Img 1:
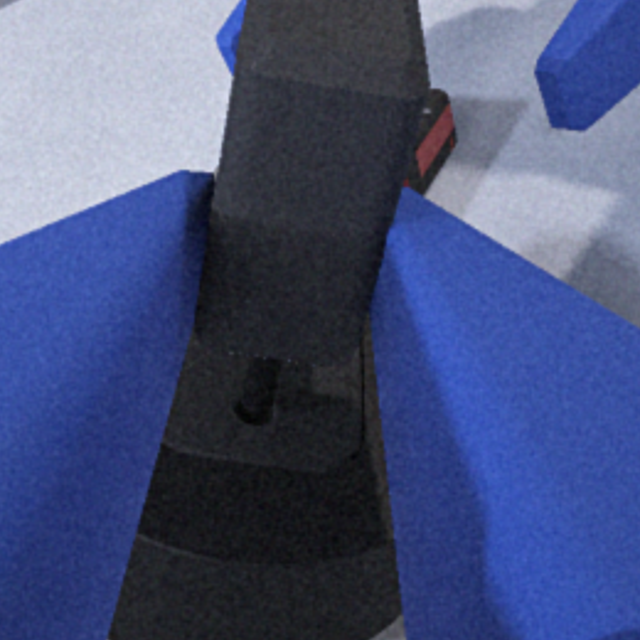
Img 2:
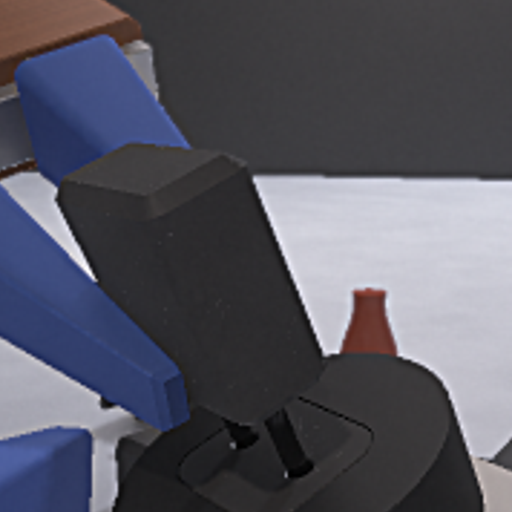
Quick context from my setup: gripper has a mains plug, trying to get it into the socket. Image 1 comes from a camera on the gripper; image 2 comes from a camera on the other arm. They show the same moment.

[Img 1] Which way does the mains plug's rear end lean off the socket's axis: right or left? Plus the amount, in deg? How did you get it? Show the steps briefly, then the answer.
Tip at (261, 352)
50 mm back along its center line: (327, 41)
If it were straight, that would be at (327, 41)
The difference has a component of 0.5 px left
At about 8.62 px/mm, that's 0.5 / 8.62 = 0.1 mm
Its rear end leans asin(0.1 / 50) = 0° that way
Final answer: 0 deg
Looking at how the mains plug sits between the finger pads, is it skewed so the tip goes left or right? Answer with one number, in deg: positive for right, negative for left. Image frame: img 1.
-6
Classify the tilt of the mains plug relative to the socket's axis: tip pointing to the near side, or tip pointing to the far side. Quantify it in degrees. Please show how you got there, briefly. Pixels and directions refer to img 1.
If it were straight, the mains plug would be seen about 46° from end-on
It's seen about 46° from end-on
Its rear end leans 46 - 46 = 0°
Final answer: 0 deg
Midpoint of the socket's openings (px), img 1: (259, 357)
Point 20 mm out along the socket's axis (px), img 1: (282, 248)
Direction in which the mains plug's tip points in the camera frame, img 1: [-0.18, 0.83, 0.52]
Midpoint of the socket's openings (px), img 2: (271, 454)
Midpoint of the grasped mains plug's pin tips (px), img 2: (268, 449)
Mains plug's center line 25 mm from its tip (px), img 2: (217, 338)
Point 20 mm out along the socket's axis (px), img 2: (231, 367)
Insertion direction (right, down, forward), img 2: [0.32, 0.81, 0.50]
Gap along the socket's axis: 1.2 mm
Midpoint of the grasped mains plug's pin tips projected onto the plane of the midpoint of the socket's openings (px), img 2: (270, 454)
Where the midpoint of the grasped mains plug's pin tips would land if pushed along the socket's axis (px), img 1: (260, 358)
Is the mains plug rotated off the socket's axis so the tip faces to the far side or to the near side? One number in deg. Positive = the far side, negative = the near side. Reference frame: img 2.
0
